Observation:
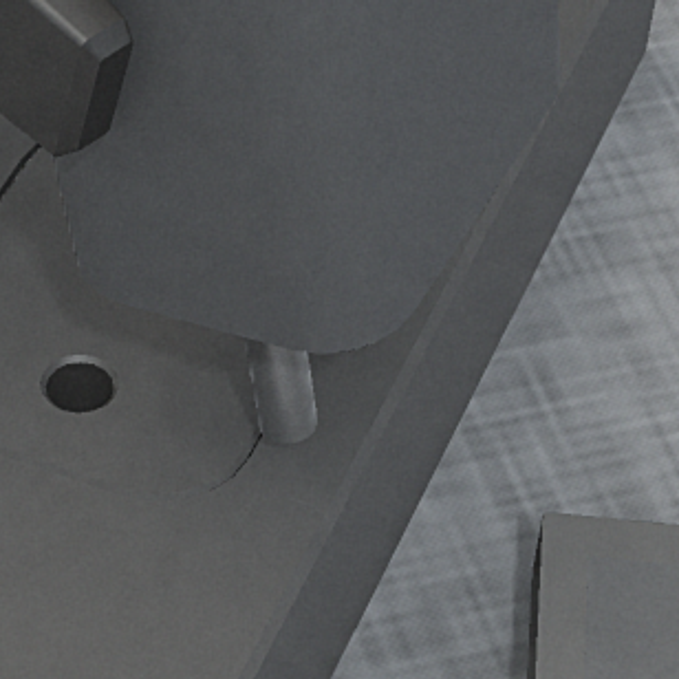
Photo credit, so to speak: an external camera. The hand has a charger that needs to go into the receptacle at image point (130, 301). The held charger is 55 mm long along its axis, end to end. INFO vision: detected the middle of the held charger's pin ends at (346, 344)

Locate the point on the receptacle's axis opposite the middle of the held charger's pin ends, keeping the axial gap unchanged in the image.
(130, 277)
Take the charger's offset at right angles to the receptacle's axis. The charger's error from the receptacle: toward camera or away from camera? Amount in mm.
Toward camera, 6.3 mm.
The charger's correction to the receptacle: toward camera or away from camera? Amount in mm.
Away from camera, 6.3 mm.
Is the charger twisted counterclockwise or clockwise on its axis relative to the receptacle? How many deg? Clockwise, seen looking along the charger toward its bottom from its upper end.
clockwise, 5°
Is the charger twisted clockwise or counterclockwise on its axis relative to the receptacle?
clockwise
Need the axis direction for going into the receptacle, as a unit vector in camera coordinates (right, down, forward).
[-0.03, 0.56, 0.83]
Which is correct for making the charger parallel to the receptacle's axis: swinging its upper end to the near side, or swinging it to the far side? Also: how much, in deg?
near side, 3°
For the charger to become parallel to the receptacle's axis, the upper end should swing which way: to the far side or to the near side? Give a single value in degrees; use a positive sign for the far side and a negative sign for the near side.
-3
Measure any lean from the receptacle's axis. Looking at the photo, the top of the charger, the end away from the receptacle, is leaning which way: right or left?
left
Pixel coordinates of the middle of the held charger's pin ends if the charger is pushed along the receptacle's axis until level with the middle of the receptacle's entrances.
(344, 367)
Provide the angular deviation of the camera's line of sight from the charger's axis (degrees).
47°
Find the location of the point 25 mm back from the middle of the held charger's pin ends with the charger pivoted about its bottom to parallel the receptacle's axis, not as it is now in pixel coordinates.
(367, 85)
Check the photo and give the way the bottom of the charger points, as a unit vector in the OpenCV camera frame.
[0.12, 0.60, 0.79]
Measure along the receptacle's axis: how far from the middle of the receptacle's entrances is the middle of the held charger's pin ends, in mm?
2.6 mm
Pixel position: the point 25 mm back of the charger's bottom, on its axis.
(310, 74)
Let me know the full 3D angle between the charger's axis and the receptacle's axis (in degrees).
9°
